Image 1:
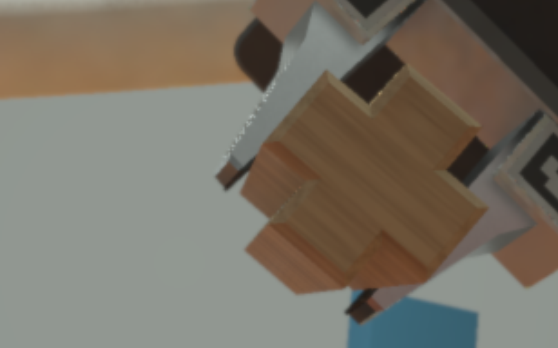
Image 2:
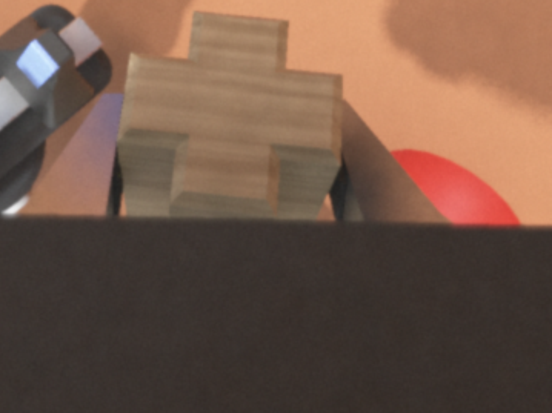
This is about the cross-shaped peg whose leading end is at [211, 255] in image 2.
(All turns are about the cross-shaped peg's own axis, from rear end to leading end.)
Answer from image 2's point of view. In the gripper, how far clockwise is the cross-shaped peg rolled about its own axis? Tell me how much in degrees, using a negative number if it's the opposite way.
+5

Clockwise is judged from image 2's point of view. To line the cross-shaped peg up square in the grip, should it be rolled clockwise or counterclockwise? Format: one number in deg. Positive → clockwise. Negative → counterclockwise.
-5

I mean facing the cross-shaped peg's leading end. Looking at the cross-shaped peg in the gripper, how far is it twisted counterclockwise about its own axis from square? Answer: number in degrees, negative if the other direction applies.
+5
